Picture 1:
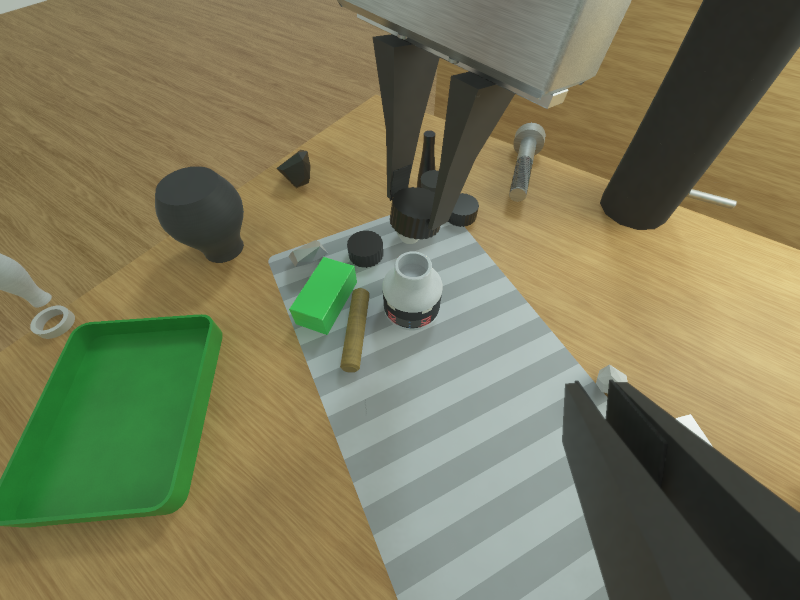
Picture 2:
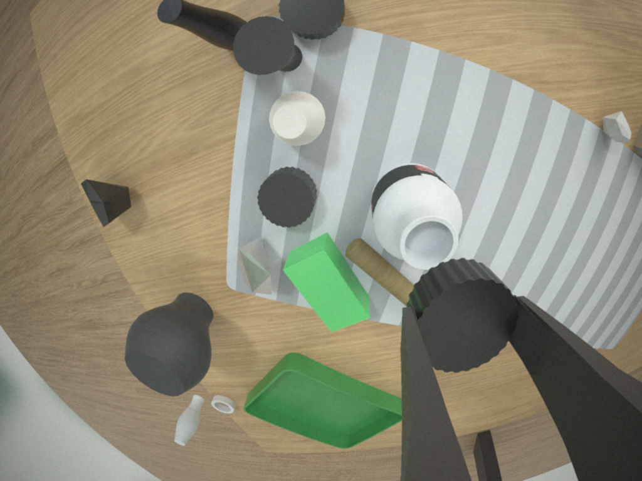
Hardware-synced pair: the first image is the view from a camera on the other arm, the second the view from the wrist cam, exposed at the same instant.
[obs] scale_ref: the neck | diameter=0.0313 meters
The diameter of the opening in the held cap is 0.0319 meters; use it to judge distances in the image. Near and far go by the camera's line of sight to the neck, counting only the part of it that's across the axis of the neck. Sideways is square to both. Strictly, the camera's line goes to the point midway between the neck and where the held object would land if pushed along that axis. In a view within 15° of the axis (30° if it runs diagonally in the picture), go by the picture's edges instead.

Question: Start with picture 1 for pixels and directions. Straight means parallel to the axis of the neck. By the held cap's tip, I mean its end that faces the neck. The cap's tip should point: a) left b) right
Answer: b

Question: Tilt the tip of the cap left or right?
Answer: Right

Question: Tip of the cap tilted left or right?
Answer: Left

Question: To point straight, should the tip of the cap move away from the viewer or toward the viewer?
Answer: away

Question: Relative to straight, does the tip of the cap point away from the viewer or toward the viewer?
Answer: toward

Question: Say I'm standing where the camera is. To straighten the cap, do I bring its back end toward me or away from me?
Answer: Toward
